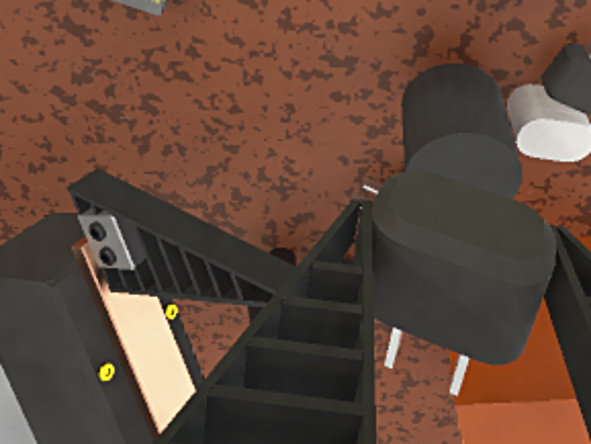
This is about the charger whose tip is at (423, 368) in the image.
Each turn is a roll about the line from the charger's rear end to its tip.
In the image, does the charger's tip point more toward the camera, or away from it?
away
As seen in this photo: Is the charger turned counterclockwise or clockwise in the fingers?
clockwise
